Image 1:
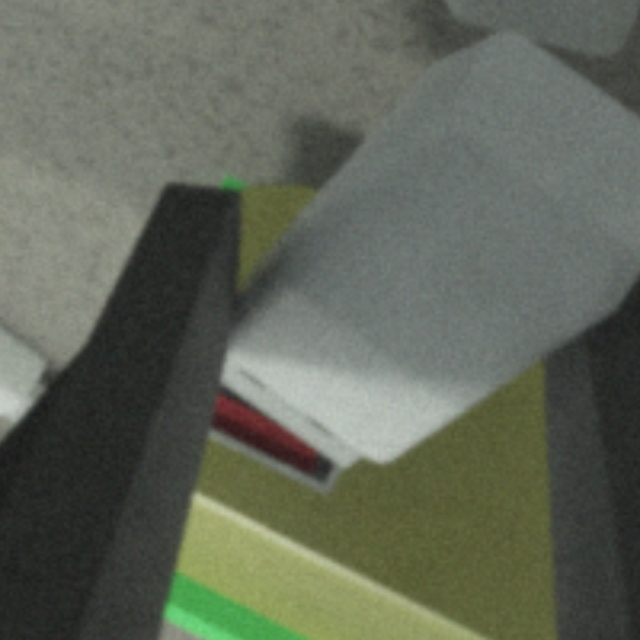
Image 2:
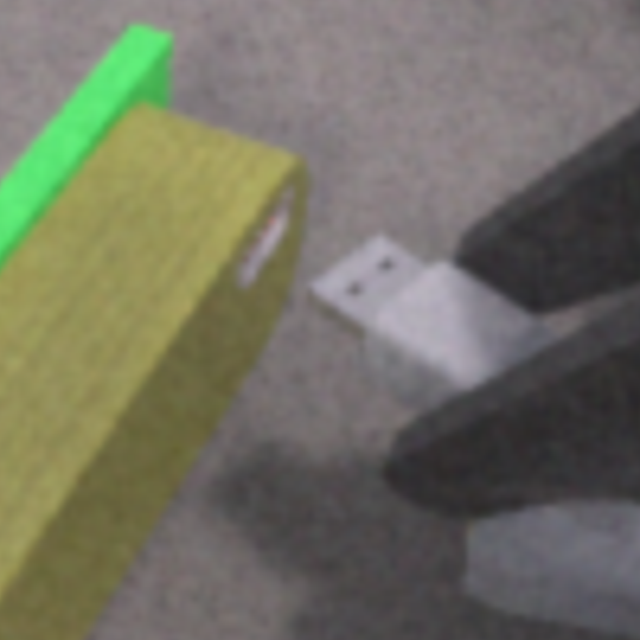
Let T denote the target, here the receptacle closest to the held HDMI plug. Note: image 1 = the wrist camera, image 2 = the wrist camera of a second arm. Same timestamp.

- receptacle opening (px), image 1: (259, 419)
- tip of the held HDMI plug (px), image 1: (283, 394)
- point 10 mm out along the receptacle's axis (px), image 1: (266, 371)
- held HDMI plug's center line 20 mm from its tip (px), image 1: (382, 307)
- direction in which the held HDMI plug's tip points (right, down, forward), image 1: [-0.34, 0.49, 0.80]
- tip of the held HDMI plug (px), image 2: (339, 272)
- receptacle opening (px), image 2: (266, 242)
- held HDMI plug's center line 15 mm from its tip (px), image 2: (439, 340)
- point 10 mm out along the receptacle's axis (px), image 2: (341, 269)
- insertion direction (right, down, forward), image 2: [-0.90, -0.31, 0.30]
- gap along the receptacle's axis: 10.3 mm
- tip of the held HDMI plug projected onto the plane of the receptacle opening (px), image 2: (260, 244)
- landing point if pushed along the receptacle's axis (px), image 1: (274, 442)
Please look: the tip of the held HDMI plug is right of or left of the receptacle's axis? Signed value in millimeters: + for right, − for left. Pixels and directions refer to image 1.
+1.6
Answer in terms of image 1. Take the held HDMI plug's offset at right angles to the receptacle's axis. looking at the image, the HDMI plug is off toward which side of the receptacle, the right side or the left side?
the right side
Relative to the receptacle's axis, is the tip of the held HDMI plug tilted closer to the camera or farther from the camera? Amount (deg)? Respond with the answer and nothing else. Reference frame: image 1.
1° farther
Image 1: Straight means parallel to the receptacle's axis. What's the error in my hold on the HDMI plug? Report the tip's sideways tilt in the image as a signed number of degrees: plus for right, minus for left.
-16°
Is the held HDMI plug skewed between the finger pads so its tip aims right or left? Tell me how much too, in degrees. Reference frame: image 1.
21° left
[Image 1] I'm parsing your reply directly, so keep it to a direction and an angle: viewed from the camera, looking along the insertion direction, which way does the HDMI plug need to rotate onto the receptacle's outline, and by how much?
counterclockwise 3°
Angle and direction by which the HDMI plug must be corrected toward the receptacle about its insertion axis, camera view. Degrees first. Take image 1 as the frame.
3° counterclockwise
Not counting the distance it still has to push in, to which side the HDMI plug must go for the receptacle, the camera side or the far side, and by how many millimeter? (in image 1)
To the far side, 1.8 mm.
